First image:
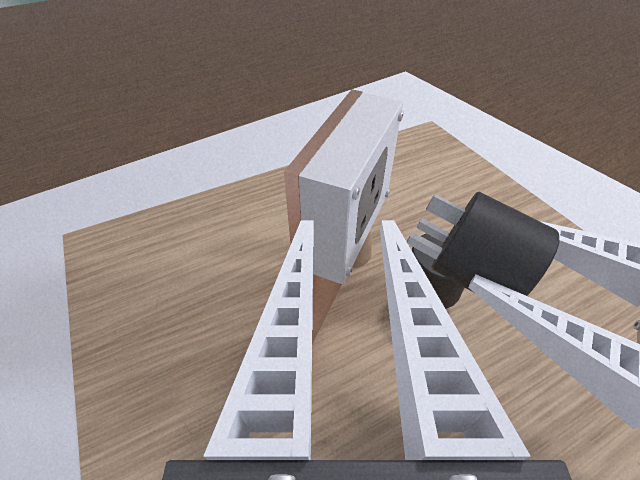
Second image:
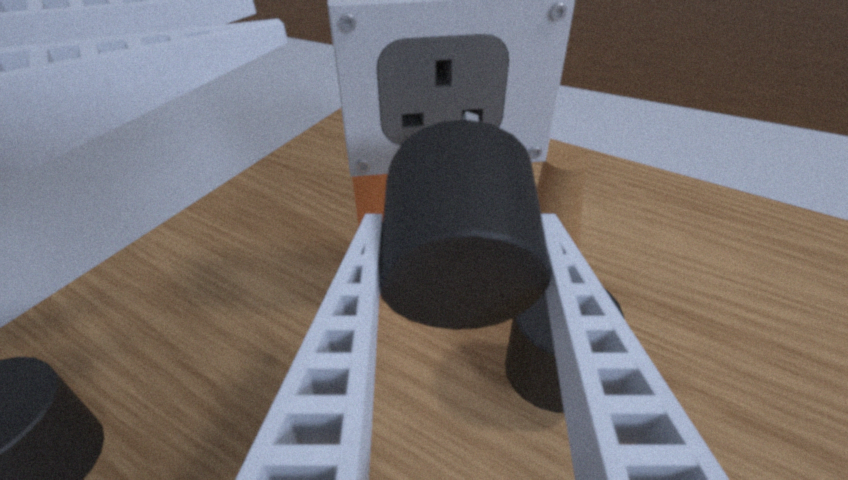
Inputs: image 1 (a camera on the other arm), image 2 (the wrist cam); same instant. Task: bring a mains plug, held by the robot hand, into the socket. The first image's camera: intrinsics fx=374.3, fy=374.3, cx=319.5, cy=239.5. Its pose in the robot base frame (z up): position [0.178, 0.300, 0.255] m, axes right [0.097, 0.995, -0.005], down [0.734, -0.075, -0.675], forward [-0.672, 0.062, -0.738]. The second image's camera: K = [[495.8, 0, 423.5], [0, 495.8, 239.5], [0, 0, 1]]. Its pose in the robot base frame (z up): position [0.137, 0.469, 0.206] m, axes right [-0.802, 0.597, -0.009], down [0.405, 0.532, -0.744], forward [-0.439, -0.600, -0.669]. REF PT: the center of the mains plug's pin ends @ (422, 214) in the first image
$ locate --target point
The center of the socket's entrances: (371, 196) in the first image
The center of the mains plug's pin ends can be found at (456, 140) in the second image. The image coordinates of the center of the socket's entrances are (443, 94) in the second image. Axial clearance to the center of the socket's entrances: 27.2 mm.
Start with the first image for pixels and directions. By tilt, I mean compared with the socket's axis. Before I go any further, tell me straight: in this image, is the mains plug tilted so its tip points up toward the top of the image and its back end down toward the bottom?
Yes

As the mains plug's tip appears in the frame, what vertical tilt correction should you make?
Tip tilted down
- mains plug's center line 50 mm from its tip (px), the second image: (462, 269)
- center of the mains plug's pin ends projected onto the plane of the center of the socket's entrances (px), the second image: (442, 101)
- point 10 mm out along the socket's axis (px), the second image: (447, 107)

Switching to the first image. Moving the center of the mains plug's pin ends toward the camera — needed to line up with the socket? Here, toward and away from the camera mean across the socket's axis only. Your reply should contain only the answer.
yes

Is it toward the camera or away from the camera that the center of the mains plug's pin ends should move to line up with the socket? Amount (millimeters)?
toward, 1.7 mm
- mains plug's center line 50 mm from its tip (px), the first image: (518, 264)

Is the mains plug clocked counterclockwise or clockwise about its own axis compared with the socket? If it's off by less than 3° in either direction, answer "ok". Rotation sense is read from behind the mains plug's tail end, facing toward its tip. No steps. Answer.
clockwise

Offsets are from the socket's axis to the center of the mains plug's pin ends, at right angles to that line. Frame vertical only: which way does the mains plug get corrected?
Toward the top

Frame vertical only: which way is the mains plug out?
Toward the bottom

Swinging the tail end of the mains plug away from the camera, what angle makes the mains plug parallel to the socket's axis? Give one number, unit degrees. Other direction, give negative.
-0.8
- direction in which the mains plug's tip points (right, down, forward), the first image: [-0.84, -0.49, 0.23]
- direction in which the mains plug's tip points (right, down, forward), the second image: [0.01, -0.78, 0.62]
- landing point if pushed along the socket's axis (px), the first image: (371, 199)
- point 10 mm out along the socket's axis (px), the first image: (390, 201)
